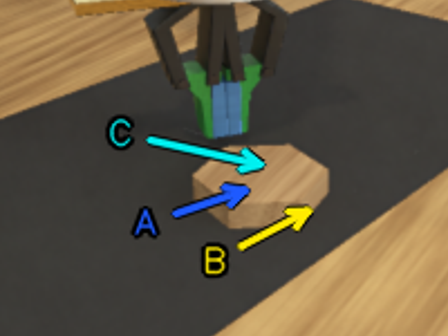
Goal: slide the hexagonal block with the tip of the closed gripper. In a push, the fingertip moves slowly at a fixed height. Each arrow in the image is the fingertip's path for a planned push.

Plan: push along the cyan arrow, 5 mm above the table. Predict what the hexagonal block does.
It slides, and turns clockwise by about 30° (seen from above).
